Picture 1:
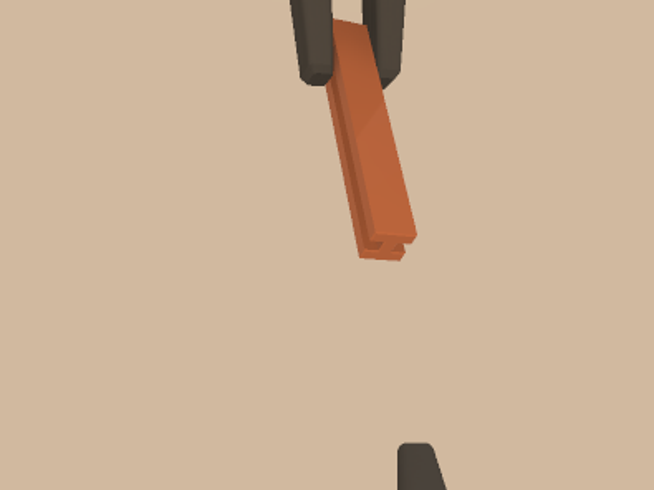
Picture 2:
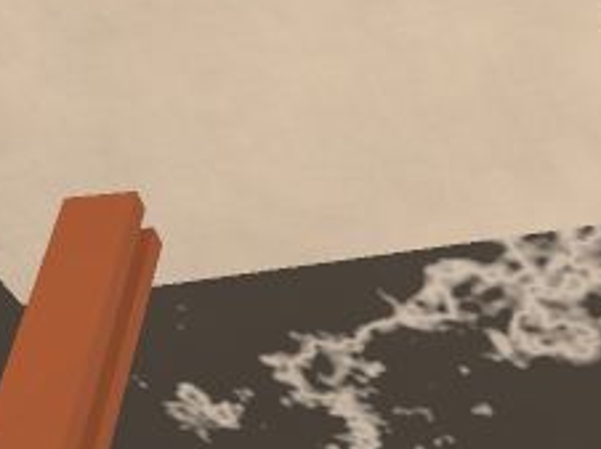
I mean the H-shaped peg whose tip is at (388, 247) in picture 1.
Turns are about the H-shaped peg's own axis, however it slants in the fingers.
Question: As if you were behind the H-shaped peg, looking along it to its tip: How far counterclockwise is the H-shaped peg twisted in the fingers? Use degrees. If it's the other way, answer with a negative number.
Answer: 7
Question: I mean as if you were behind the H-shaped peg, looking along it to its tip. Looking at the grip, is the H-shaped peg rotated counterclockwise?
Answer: yes
